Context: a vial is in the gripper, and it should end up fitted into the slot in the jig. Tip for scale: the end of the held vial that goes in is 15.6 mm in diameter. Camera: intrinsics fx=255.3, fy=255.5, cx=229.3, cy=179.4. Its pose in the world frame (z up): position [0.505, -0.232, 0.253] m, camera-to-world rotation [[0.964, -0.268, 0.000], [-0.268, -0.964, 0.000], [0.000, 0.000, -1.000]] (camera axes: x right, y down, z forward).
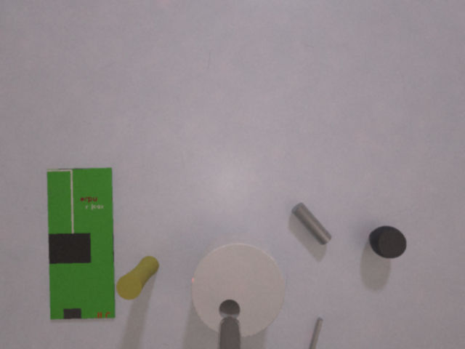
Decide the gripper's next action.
It's lined up and straight, so push it straight in.
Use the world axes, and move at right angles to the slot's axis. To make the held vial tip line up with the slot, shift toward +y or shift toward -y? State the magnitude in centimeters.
0.01 cm +y
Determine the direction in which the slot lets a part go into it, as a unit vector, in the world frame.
[0.00, 0.00, -1.00]
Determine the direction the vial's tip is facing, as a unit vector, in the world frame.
[0.00, 0.00, -1.00]
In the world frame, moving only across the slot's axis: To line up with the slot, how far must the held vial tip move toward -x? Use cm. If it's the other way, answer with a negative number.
0.02
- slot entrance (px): [229, 310]
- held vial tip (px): [229, 316]
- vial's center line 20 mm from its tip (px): [229, 332]
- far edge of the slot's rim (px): [229, 320]
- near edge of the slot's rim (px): [229, 299]
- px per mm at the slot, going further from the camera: 1.2
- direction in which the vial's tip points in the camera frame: [0.00, 0.00, 1.00]
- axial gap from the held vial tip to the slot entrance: 0.98 cm
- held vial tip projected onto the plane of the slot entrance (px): [229, 310]
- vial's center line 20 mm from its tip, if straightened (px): [229, 332]
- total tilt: 0°
